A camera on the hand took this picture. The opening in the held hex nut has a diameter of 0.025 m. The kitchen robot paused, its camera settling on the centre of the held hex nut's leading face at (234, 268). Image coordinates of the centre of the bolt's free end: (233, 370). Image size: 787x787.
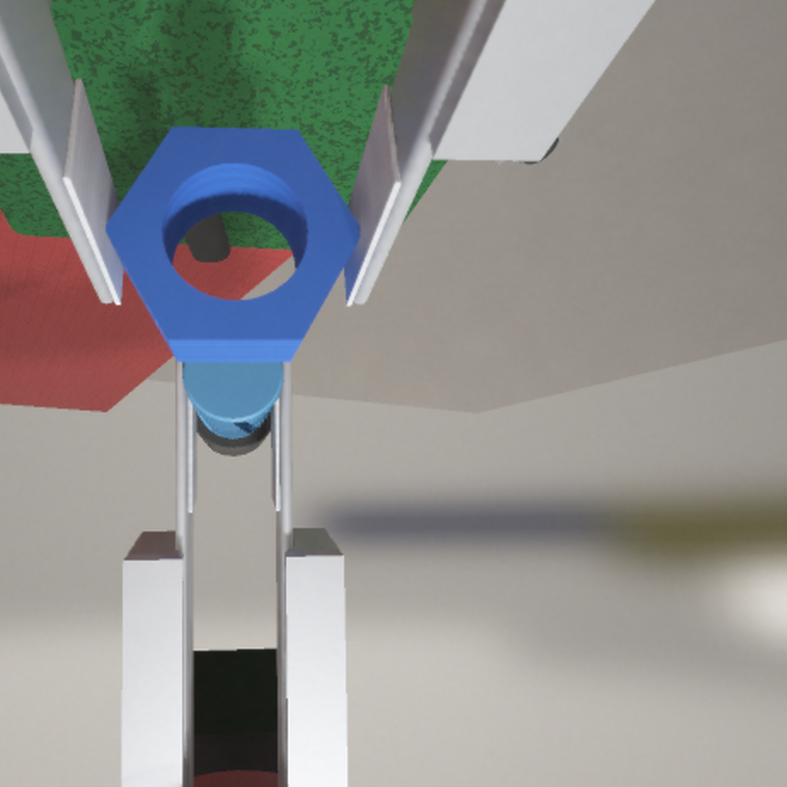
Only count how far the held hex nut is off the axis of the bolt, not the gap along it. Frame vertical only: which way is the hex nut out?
Toward the top
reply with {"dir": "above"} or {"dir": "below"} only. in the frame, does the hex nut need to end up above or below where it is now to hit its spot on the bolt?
{"dir": "below"}
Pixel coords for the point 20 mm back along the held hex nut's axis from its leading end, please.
(235, 230)
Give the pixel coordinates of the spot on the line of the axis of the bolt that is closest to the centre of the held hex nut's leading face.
(233, 354)
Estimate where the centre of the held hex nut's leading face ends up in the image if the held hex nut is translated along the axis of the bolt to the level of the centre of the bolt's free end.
(234, 295)
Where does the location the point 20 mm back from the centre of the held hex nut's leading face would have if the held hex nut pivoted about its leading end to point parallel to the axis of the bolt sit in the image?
(234, 230)
